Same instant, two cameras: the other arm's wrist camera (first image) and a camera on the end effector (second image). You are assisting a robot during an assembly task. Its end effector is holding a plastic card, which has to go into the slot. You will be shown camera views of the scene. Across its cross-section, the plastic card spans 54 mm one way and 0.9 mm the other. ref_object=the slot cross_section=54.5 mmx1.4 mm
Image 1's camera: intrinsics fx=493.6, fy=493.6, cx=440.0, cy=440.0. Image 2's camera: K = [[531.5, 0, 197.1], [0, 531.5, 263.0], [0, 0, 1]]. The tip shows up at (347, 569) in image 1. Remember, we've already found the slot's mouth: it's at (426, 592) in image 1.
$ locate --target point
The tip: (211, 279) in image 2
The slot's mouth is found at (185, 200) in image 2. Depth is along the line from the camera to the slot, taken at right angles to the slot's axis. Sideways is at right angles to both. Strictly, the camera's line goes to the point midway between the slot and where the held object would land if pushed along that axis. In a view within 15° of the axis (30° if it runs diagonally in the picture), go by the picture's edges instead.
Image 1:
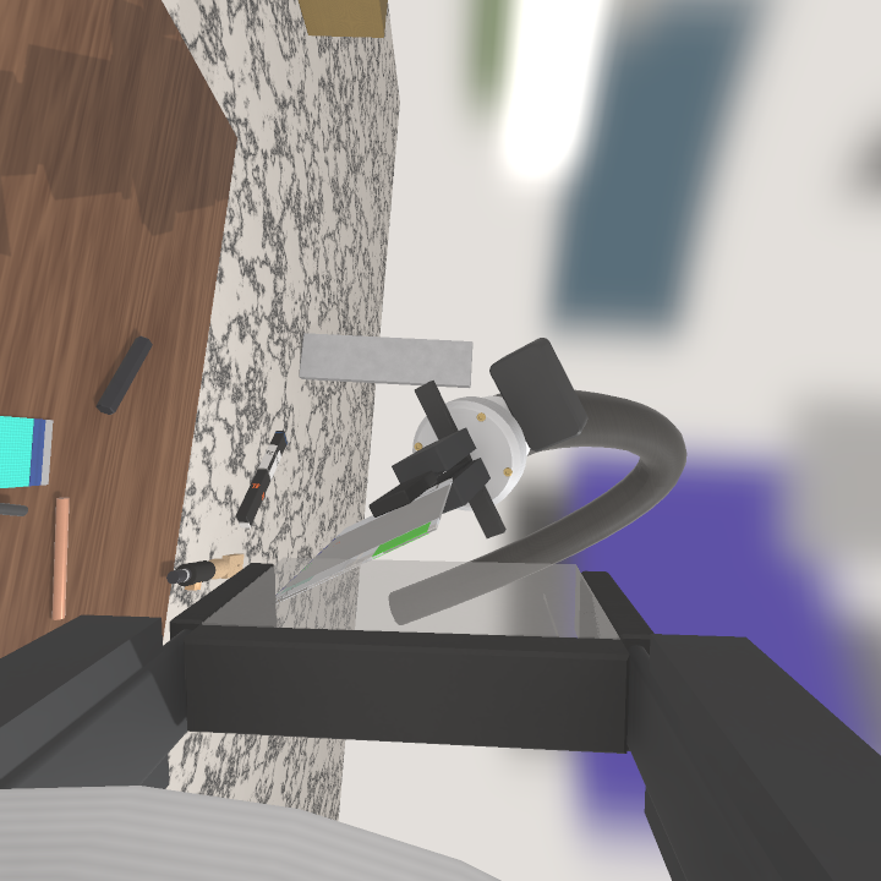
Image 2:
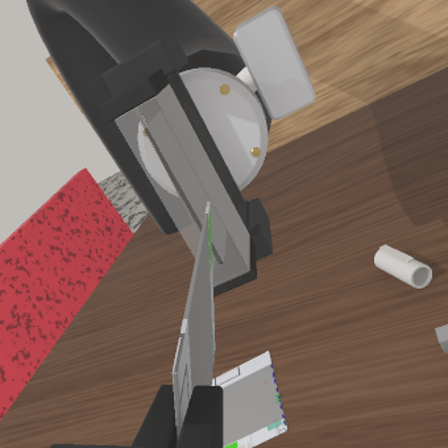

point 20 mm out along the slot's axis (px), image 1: (434, 564)
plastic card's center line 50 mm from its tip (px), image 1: (382, 524)
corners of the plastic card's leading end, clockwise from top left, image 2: (207, 205), (210, 205), (215, 344), (212, 344)
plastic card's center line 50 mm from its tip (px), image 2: (199, 372)
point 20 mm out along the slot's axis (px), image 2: (178, 221)
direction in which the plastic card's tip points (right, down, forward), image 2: [0.08, -0.43, 0.90]
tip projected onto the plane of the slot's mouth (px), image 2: (214, 257)
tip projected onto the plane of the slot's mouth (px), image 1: (329, 593)

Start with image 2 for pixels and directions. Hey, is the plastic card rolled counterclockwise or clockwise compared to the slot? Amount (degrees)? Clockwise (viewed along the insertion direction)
clockwise, 26.0 deg

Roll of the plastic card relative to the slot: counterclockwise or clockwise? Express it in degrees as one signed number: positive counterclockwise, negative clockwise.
-26.0

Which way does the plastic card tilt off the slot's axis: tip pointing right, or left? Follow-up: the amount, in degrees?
0.0 deg

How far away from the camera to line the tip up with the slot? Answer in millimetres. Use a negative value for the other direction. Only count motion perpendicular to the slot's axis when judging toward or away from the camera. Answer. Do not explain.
-19

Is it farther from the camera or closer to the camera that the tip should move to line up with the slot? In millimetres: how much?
closer, 19 mm

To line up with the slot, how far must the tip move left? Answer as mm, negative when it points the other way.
14
